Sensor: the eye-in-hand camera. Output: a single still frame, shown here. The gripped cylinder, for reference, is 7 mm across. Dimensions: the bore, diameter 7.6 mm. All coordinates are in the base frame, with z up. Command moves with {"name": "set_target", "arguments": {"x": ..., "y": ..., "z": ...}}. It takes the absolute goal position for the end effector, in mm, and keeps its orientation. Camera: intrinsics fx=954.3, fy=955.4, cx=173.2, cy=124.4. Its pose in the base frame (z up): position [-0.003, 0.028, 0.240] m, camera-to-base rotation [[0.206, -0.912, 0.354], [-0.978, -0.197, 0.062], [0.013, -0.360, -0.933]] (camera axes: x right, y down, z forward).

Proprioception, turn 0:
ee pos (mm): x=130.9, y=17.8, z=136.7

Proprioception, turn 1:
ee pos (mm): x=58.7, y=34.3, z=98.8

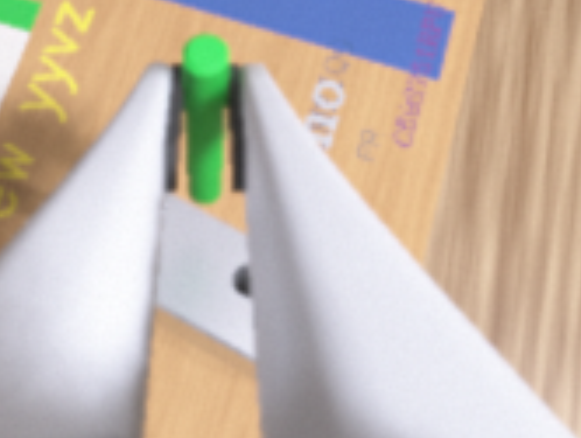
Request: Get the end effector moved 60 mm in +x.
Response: {"name": "set_target", "arguments": {"x": 118.7, "y": 34.3, "z": 98.8}}

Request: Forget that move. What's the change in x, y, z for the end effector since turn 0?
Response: x=-72.2, y=16.5, z=-37.9
